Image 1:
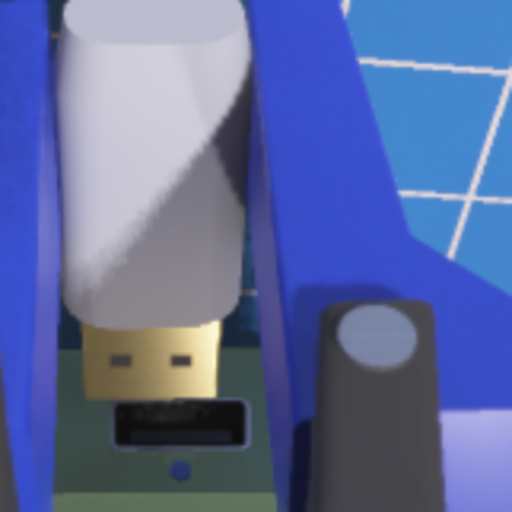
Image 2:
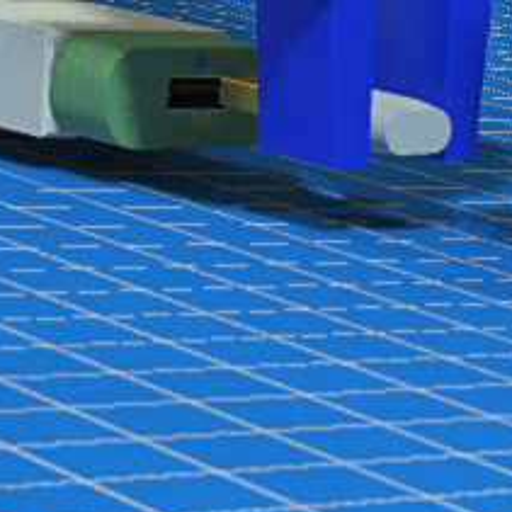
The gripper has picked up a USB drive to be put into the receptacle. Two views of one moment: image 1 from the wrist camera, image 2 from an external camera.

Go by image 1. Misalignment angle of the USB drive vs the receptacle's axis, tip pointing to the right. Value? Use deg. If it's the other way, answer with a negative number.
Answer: -2

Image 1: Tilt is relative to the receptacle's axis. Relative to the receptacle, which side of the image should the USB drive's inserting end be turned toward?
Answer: Right

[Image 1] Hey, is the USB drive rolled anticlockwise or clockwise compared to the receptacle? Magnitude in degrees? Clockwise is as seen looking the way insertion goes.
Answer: anticlockwise, 2°

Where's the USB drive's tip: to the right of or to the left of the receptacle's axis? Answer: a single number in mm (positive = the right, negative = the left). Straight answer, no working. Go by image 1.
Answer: -3

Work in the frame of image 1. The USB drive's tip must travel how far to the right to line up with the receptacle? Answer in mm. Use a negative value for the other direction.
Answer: 3

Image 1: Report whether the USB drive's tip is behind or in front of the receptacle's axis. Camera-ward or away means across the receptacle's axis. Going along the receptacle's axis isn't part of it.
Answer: in front

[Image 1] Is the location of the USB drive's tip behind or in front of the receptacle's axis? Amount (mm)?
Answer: in front, 2 mm
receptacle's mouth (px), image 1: (180, 423)
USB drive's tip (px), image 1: (150, 380)
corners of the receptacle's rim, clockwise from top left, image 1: (115, 402), (245, 401), (247, 446), (113, 447)
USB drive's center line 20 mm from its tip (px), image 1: (151, 231)
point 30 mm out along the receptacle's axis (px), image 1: (176, 210)
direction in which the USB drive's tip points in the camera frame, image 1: [-0.01, 0.76, 0.66]
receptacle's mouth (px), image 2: (198, 93)
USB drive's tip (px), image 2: (248, 90)
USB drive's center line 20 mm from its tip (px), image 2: (324, 108)
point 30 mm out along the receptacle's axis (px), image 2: (316, 121)
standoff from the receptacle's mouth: 9 mm
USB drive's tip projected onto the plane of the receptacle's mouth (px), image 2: (212, 81)
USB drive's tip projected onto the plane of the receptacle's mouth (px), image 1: (152, 441)

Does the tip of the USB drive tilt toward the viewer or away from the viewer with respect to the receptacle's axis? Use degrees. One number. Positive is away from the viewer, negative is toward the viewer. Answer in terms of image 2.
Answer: 2

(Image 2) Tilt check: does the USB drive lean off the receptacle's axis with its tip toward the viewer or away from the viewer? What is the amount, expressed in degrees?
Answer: away, 2°
